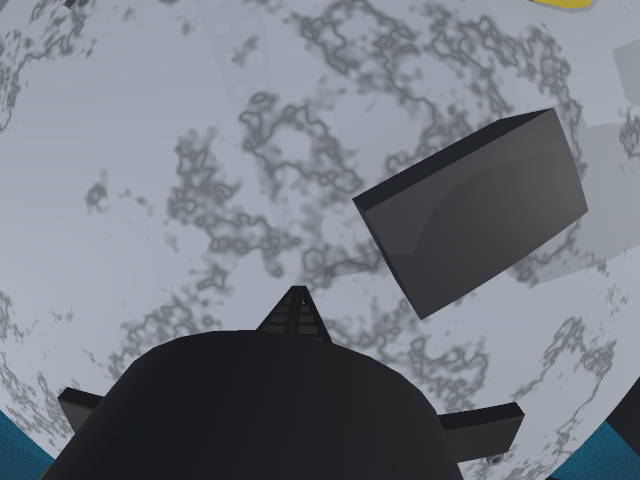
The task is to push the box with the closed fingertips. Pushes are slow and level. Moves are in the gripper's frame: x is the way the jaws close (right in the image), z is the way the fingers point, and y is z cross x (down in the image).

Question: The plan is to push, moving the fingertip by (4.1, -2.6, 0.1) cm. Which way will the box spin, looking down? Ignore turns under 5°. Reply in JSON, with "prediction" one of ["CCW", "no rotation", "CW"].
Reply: {"prediction": "no rotation"}

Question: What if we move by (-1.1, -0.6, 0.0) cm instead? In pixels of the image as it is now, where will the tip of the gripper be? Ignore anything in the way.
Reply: (274, 277)

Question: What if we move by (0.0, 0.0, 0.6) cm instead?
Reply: (300, 285)

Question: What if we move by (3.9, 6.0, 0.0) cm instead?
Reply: (373, 390)

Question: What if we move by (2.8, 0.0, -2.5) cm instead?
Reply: (366, 314)
